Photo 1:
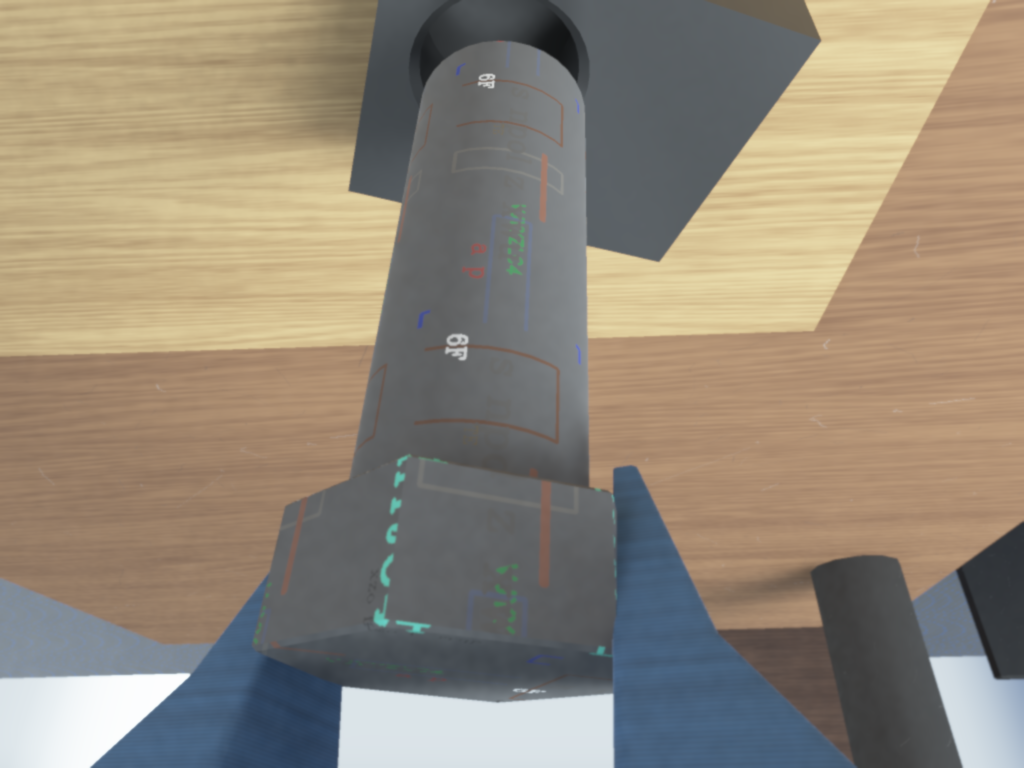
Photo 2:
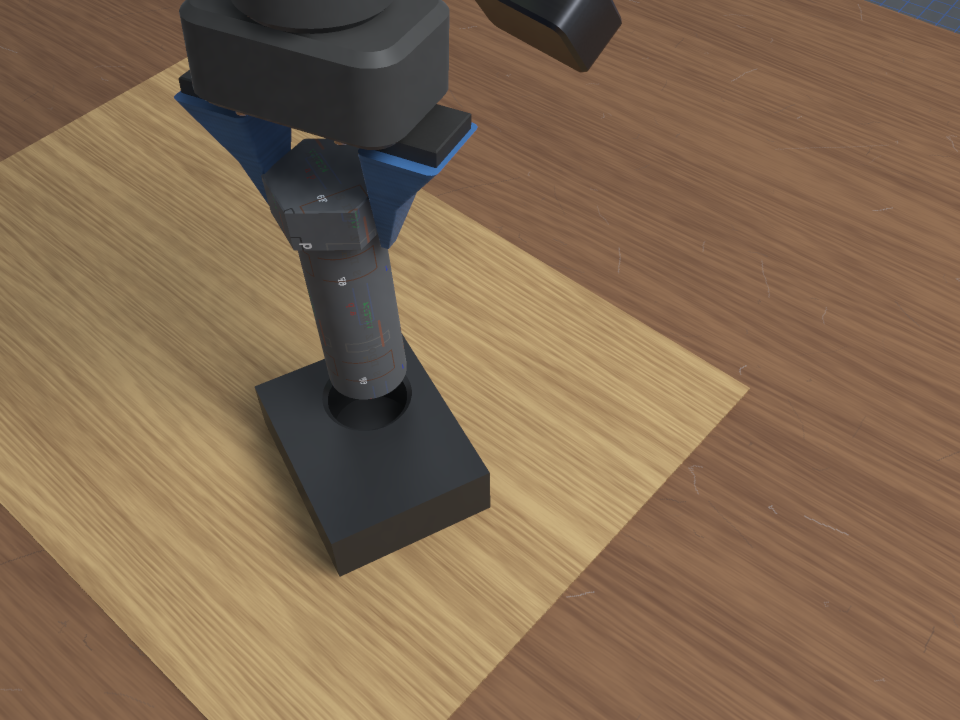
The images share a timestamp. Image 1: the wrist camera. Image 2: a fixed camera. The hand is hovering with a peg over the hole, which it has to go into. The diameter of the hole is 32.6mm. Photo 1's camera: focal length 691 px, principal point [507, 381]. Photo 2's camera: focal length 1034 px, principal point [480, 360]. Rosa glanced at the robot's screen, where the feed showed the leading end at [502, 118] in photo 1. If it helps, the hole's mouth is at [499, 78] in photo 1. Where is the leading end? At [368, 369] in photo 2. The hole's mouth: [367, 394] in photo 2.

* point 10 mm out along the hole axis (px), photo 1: [499, 109]
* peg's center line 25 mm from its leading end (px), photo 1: [494, 212]
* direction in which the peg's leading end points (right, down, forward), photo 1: [0.05, -0.84, 0.54]
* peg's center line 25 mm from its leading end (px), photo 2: [359, 326]
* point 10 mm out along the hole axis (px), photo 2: [364, 379]
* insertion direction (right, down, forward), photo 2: [0.01, 0.63, 0.77]
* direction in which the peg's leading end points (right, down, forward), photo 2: [0.05, 0.66, 0.75]
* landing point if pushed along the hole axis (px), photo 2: [371, 392]
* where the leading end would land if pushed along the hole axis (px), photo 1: [502, 69]

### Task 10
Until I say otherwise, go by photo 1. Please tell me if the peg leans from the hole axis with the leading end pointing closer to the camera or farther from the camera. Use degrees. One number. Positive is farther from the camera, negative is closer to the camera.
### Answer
-0.2

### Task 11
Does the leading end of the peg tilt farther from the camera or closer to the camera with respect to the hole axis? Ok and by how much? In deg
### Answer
0.2° closer

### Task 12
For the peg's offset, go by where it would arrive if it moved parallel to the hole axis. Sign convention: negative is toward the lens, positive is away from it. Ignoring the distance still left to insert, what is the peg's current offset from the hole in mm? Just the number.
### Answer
-1.9

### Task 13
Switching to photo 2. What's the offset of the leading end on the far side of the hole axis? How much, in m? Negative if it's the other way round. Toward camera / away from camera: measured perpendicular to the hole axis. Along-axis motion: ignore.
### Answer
0.0004
